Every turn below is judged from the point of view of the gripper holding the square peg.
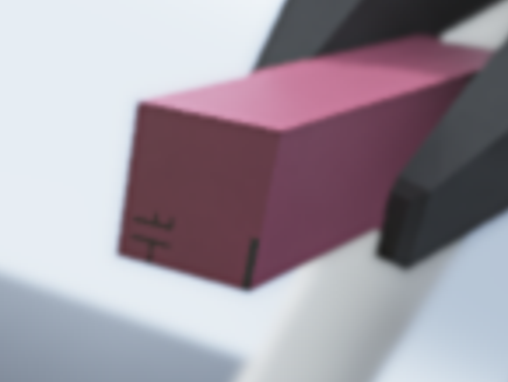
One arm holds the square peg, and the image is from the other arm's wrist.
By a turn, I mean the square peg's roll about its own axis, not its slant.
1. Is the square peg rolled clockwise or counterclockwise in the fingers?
clockwise
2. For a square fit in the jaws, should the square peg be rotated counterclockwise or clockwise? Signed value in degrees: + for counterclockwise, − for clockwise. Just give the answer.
11
